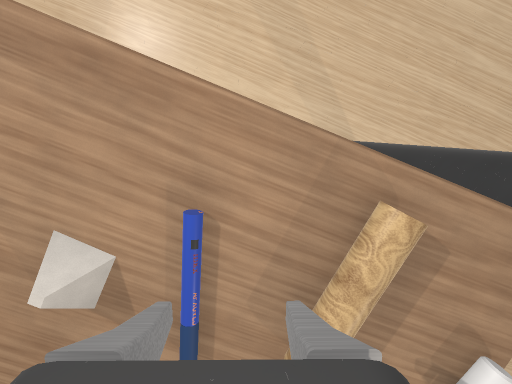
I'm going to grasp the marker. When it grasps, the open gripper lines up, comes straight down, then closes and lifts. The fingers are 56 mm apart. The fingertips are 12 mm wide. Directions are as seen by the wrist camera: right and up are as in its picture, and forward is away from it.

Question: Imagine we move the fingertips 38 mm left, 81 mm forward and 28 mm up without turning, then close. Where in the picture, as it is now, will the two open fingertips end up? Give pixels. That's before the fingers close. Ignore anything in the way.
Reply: (155, 231) and (227, 231)

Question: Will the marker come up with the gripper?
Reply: No

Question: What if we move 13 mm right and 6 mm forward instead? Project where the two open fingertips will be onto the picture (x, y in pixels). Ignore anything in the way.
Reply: (201, 306) and (309, 305)

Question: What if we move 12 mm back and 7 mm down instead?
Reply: (164, 337) and (288, 336)

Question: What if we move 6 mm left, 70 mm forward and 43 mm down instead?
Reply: (192, 328) and (267, 327)

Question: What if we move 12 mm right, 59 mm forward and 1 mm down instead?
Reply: (215, 277) and (294, 276)
